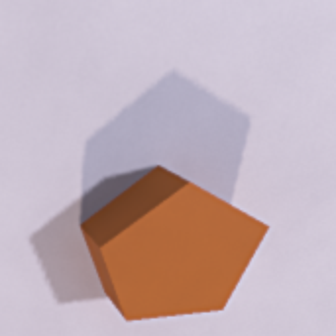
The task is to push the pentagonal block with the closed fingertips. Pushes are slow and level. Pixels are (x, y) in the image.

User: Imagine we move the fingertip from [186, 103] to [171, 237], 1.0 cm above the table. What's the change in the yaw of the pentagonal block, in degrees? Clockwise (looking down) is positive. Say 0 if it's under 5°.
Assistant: 0
